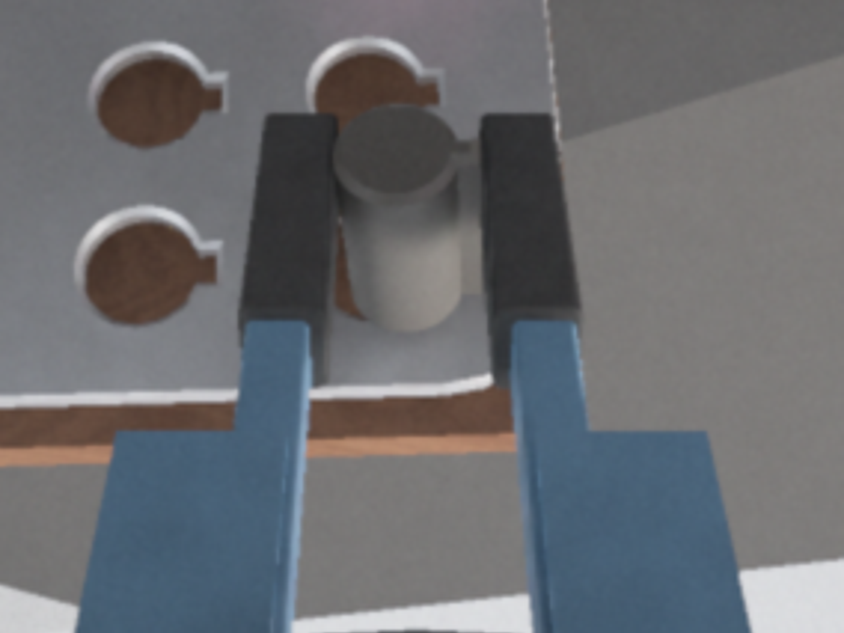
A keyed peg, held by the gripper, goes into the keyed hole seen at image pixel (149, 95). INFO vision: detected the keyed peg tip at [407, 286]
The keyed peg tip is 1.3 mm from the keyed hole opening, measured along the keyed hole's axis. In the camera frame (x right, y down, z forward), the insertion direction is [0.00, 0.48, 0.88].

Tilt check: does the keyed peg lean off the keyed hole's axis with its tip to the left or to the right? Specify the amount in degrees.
1° right

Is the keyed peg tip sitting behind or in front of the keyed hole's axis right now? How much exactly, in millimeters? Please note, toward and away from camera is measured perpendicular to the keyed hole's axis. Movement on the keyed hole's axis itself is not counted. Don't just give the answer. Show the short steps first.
Tip at [407, 286], keyed hole at [149, 95]
Gap along the axis ≈ 1.3 mm
Pushed straight in, it lands at [407, 290]
Its miss has a component of 234.7 px toward the viewer
Scale that way ≈ 6.05 px/mm
Offset = 234.7 / 6.05 = 38.8 mm
=> 38.8 mm in front

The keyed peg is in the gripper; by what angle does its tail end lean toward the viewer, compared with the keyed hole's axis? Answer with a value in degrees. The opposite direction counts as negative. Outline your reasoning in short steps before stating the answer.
If it were straight, the keyed peg would be seen about 22° from end-on
It's seen about 31° from end-on
Its tail end leans 31 - 22 = 9° away from the viewer, so its tip points toward the viewer
=> -9
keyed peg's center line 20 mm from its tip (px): [400, 208]
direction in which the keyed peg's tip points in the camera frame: [0.05, 0.61, 0.79]
